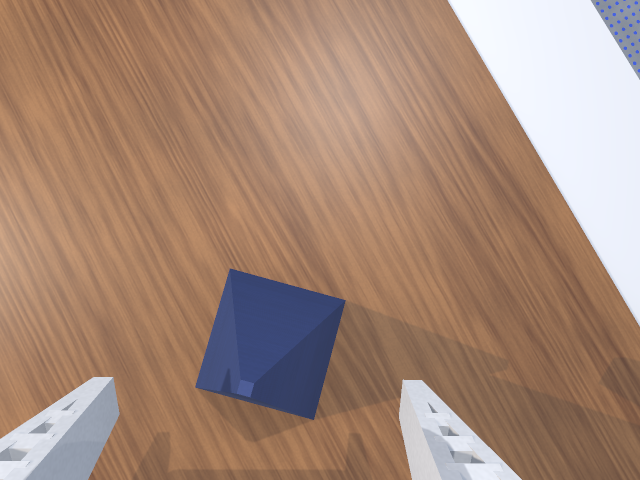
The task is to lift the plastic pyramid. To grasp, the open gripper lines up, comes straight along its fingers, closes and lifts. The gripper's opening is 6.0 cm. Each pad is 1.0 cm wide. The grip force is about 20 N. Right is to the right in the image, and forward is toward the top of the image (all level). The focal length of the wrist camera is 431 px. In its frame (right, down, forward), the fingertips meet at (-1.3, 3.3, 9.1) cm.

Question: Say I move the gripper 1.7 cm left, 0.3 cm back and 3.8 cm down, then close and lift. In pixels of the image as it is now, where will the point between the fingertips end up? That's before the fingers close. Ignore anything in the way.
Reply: (215, 374)

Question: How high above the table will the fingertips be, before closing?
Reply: 2.6 cm

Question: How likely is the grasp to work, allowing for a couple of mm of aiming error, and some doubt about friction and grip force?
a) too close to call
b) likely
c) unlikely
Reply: b

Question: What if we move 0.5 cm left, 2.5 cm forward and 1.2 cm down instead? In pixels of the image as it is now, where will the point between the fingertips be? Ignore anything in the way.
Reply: (244, 279)

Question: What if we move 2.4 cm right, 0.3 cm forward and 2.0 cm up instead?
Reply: (391, 412)

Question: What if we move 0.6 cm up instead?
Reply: (256, 406)
